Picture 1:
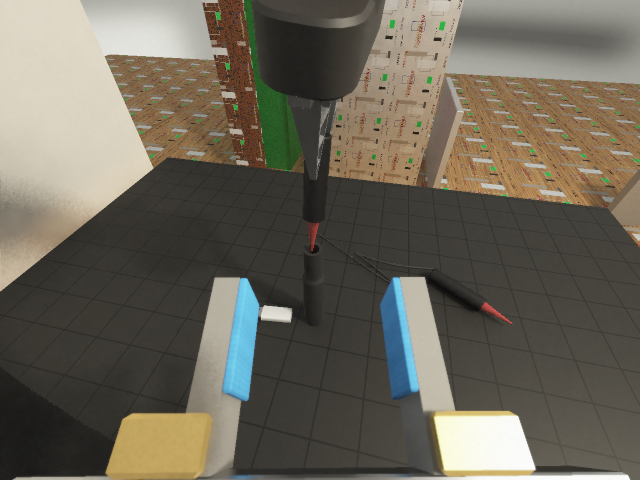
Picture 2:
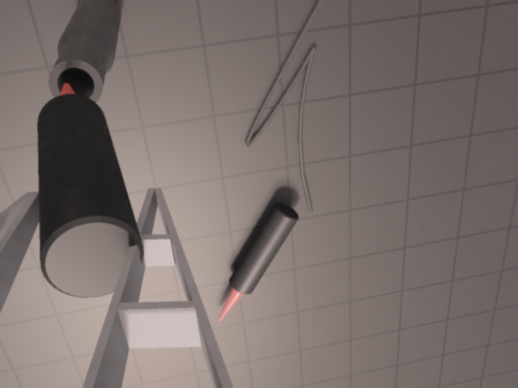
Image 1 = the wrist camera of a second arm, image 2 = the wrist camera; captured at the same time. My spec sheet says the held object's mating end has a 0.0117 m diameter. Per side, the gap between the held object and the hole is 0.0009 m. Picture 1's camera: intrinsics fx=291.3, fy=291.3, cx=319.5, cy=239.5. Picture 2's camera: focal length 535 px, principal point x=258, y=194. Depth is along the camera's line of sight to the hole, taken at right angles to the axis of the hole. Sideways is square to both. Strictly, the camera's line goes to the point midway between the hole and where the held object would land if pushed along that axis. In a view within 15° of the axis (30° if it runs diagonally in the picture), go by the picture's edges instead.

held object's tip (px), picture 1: x=311, y=250
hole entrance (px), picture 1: x=312, y=248
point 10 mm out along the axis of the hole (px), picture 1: x=312, y=241
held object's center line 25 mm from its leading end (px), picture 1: x=312, y=229
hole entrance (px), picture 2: x=76, y=85
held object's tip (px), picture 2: x=66, y=86
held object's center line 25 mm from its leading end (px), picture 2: x=70, y=110
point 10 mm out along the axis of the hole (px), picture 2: x=73, y=93
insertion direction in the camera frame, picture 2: [-0.19, -0.49, 0.85]
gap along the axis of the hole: 1.4 mm
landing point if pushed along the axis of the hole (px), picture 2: x=66, y=85
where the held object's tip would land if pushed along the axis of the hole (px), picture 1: x=311, y=251
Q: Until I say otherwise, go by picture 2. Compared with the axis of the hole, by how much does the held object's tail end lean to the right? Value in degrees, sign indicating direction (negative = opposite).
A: 9
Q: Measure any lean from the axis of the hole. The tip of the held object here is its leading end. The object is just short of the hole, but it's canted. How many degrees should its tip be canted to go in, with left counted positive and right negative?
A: -9°
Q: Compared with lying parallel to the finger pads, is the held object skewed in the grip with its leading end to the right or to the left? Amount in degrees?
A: 20 deg left
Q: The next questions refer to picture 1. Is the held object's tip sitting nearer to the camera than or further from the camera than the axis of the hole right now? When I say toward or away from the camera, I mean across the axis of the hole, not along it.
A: nearer
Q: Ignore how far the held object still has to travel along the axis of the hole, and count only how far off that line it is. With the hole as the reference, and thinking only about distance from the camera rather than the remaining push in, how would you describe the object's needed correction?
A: Further from the camera
